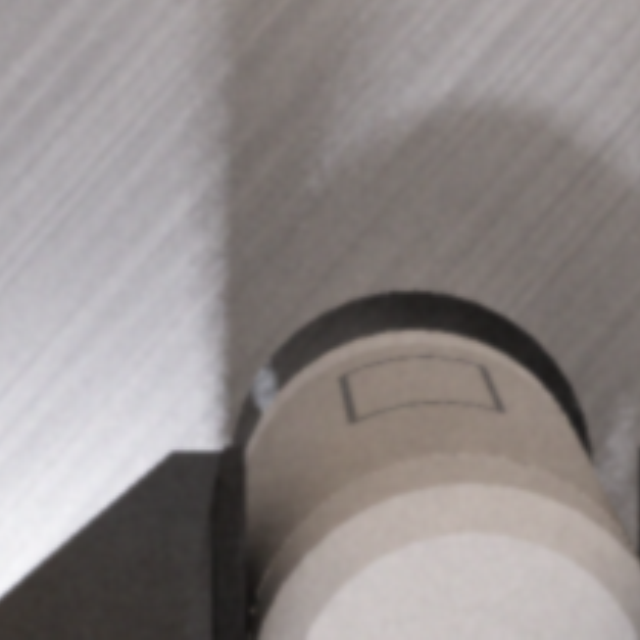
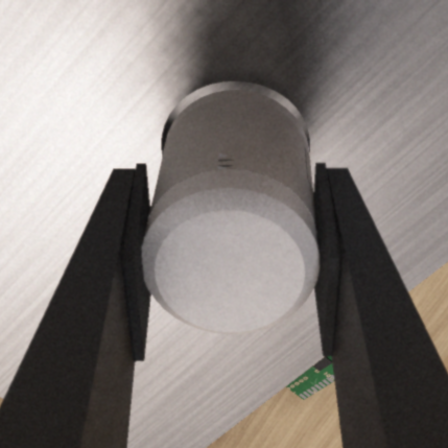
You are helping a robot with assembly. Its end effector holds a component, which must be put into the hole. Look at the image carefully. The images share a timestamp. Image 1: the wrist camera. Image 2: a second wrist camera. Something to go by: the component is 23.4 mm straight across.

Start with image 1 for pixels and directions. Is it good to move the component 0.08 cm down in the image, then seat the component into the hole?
Not yet. That move goes the wrong way. Swing the component's tail end 2.3° left and 5.4° up in the image, pivoting on its leading end. Move the component 0.08 cm up in the image. Then push it straight in.
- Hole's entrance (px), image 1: (411, 472)
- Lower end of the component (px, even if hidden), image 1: (409, 492)
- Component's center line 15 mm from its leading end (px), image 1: (432, 573)
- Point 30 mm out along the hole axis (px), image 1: (440, 595)
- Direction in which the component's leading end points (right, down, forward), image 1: [-0.04, -0.09, 1.00]
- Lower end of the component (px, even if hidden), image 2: (237, 151)
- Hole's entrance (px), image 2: (236, 148)
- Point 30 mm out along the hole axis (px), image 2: (238, 264)
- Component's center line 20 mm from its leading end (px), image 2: (234, 214)
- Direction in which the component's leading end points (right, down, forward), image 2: [-0.05, -0.56, 0.83]
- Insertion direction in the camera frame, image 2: [-0.09, -0.63, 0.77]
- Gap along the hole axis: 0.23 cm
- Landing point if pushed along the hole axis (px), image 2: (237, 144)
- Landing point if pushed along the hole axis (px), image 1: (407, 484)
